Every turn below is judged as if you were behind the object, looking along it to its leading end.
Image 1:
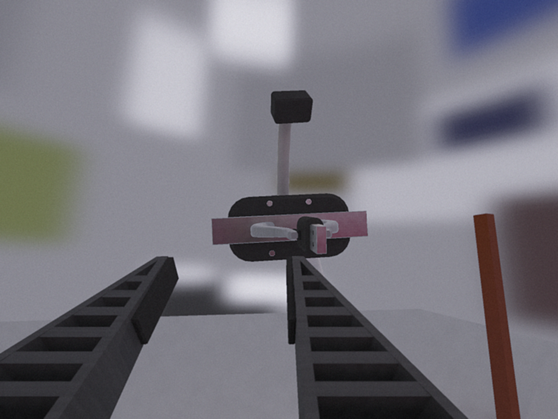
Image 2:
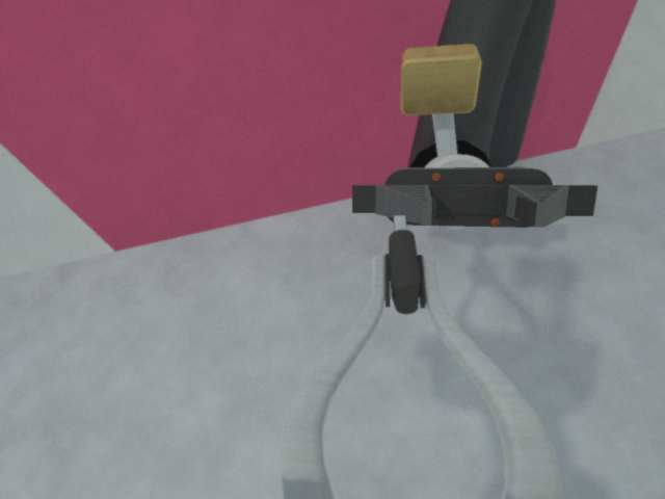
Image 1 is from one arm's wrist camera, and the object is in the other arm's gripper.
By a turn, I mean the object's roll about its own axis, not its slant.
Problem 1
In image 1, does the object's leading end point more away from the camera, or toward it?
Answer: toward
